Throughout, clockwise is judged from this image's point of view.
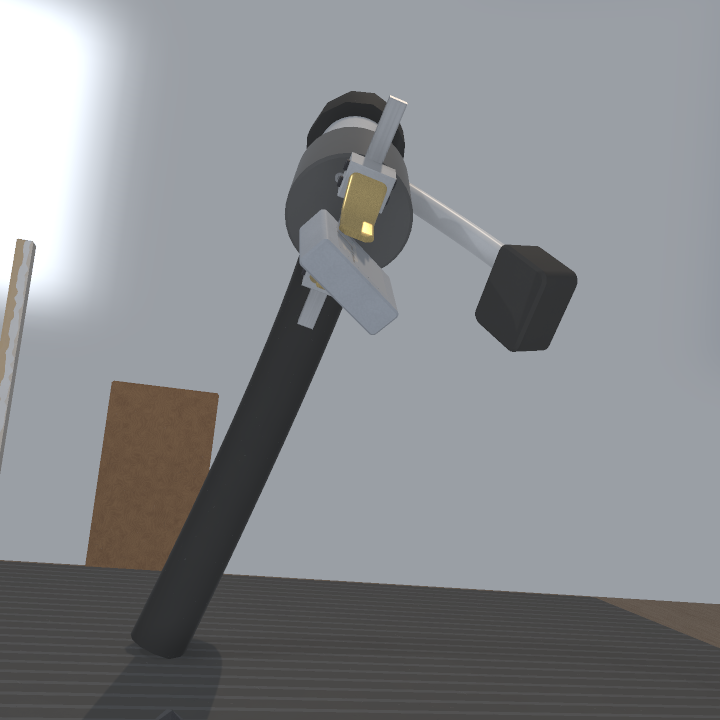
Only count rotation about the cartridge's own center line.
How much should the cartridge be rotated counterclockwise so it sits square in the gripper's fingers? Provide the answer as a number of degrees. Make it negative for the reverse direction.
27
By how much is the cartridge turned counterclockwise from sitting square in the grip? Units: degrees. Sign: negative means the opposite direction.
-27
